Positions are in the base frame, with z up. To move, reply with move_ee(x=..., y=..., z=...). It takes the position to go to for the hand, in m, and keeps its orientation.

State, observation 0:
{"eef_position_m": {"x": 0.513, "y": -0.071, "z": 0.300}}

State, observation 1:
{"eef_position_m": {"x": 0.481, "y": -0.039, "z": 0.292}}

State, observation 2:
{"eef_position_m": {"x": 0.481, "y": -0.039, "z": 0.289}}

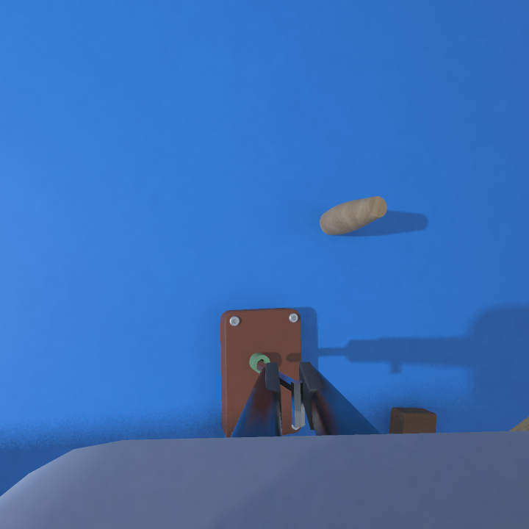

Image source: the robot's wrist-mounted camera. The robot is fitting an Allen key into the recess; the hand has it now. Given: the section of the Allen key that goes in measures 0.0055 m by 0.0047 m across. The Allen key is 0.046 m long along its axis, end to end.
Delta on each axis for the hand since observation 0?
{"x": -0.032, "y": 0.032, "z": -0.011}
